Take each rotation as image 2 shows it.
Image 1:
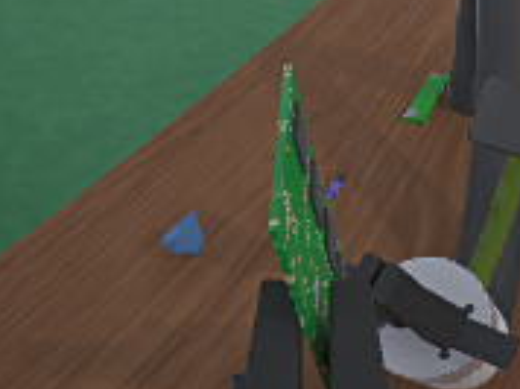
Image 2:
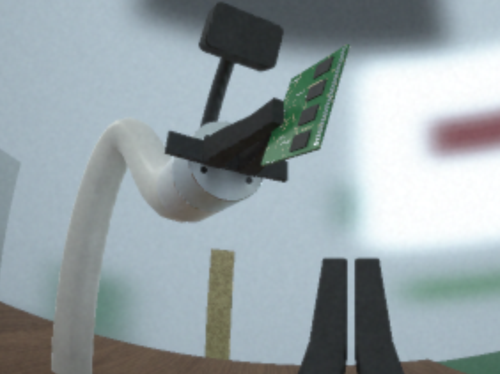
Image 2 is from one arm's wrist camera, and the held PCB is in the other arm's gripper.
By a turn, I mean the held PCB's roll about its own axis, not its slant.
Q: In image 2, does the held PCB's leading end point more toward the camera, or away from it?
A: toward
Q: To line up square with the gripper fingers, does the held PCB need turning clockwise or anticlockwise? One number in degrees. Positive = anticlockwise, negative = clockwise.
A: 13
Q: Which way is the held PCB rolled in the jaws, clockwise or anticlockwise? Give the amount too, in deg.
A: clockwise, 13°
